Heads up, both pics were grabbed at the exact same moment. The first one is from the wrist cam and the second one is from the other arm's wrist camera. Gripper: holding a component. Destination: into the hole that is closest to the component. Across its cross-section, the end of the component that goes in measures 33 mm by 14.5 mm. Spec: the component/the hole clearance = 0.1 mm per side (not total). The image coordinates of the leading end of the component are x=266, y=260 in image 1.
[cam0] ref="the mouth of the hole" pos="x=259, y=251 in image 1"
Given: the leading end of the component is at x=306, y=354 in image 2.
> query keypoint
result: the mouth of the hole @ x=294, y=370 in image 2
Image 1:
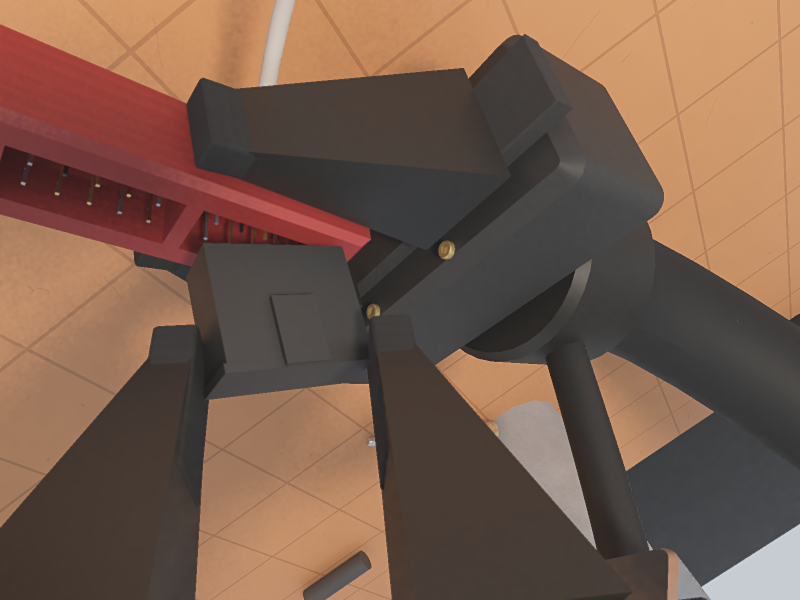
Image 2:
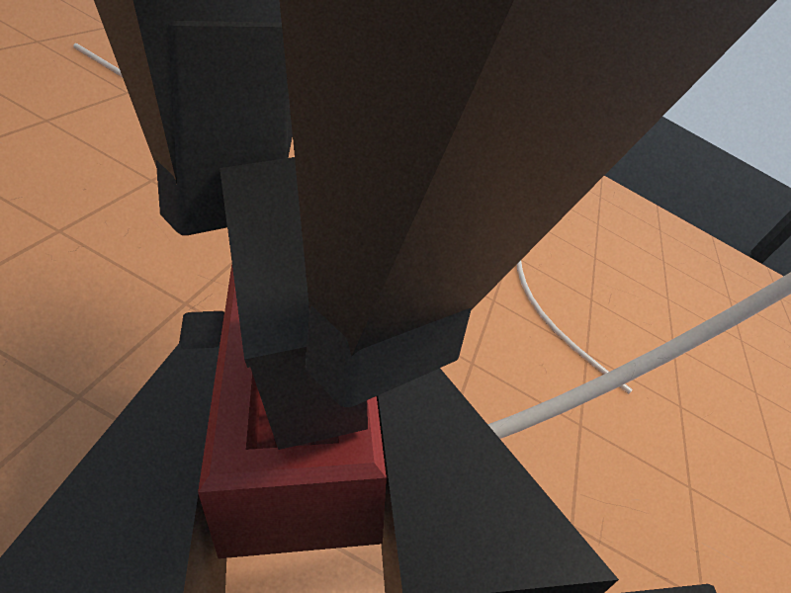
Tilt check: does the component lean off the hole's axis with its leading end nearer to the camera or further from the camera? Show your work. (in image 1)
If it were straight, the component would be seen about 53° from end-on
It's seen about 62° from end-on
Its tail end leans 62 - 53 = 9° further from the camera, so its leading end points nearer to the camera
Final answer: nearer
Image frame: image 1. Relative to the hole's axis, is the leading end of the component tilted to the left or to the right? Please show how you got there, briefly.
Leading end at x=266, y=260
20 mm back along its center line: x=285, y=339
If it were straight, that would be at x=268, y=335
The difference has a component of 16.9 px to the right
At about 4.71 px/mm, that's 16.9 / 4.71 = 3.6 mm
Its tail end leans asin(3.6 / 20) = 10° that way, so its leading end points to the left
Final answer: left
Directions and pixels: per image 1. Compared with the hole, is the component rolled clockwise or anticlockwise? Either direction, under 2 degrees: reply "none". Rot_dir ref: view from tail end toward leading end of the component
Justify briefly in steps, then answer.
Across its leading end, its midline runs from x=194, y=259 to x=329, y=260
Matched to the hole, that would run from x=197, y=253 to x=324, y=265
So it's rolled about 8° anticlockwise
Final answer: anticlockwise
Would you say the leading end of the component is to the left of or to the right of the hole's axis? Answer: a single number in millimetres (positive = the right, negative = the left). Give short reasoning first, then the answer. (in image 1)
Leading end at x=266, y=260, hole at x=259, y=251
Gap along the axis ≈ 4.2 mm
Pushed straight in, it lands at x=265, y=245
Its miss has a component of 6.5 px to the right
Scale that way ≈ 4.35 px/mm
Offset = 6.5 / 4.35 = 1.5 mm
Final answer: +1.5
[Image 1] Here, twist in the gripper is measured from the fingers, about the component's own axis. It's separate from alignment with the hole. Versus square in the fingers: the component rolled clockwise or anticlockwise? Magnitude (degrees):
25 degrees clockwise
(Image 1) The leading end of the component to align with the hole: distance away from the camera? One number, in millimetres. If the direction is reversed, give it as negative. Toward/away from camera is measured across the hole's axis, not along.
+2.0
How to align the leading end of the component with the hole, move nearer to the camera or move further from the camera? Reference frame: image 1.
further
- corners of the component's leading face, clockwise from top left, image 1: x=202, y=241, x=342, y=245, x=317, y=275, x=185, y=276
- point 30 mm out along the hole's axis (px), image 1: x=261, y=363
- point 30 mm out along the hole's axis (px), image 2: x=280, y=230
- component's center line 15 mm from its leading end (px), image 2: x=297, y=304
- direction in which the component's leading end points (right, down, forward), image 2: [-0.02, 0.59, 0.80]
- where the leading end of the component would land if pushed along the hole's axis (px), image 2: x=307, y=370
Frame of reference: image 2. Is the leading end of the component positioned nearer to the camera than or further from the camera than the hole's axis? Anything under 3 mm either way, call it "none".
none
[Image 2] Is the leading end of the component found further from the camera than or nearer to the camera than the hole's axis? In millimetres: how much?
0.5 mm nearer
